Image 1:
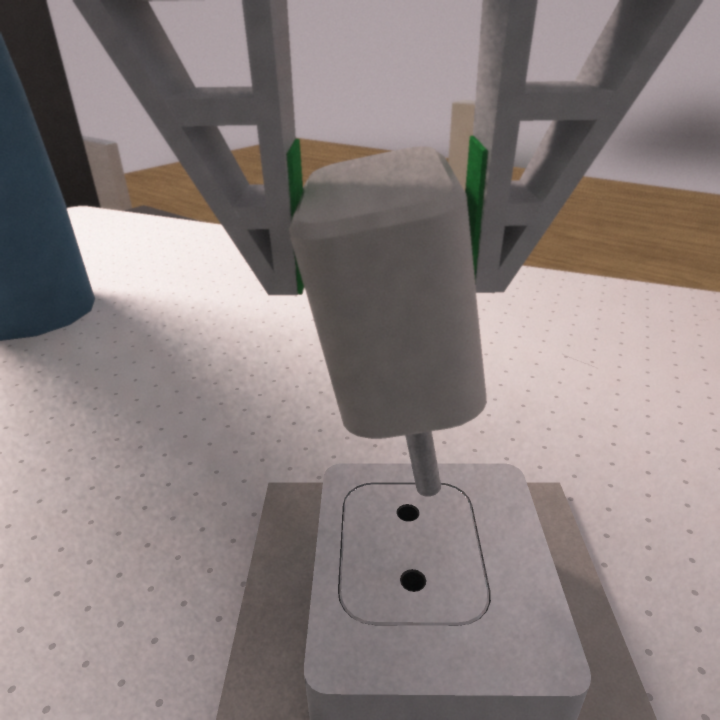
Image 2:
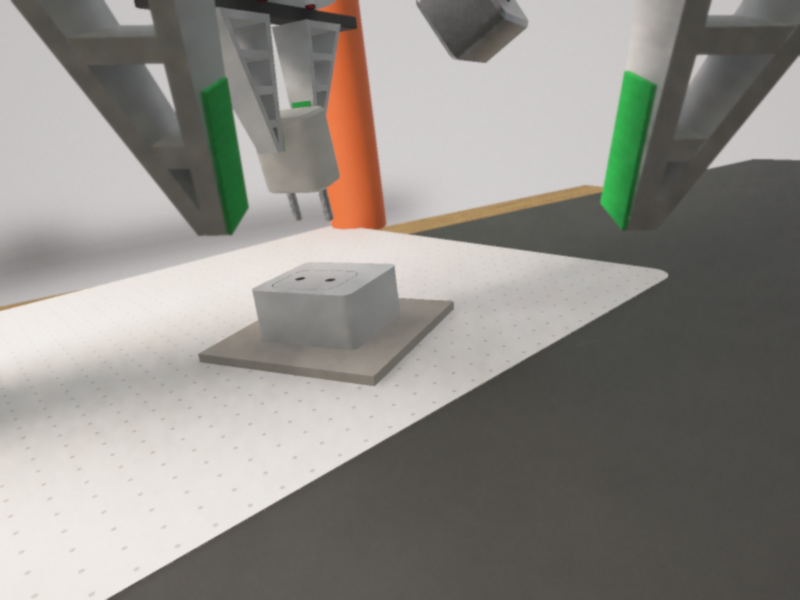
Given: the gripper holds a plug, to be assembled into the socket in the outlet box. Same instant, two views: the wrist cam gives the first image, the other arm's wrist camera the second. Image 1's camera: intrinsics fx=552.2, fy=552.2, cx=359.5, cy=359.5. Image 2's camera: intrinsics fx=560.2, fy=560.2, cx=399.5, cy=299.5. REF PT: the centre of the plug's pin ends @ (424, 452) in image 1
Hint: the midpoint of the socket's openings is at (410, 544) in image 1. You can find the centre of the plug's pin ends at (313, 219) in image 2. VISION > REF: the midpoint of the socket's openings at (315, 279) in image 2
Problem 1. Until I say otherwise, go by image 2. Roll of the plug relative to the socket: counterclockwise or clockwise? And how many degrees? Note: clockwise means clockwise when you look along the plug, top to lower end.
1 deg counterclockwise
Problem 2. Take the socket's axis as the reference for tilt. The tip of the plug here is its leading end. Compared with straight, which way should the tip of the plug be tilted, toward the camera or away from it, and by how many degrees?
Toward the camera, 9°
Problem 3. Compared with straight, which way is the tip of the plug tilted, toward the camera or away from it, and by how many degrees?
Away from the camera, 9°
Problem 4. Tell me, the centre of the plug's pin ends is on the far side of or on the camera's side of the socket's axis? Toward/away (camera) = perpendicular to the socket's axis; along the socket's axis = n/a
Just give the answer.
camera's side
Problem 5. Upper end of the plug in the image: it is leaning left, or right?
left
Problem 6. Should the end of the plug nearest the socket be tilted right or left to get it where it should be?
left
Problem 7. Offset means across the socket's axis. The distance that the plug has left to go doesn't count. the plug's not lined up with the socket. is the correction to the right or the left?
to the left
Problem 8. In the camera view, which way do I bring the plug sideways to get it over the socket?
To the left
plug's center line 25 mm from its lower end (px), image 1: (403, 342)
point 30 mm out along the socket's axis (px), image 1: (415, 442)
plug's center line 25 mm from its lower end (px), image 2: (301, 171)
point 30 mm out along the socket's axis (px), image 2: (305, 222)
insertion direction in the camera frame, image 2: [0.11, 0.94, 0.32]
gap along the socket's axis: 31.1 mm
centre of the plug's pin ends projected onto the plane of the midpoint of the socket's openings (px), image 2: (323, 278)
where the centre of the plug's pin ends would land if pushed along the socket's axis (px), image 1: (417, 560)
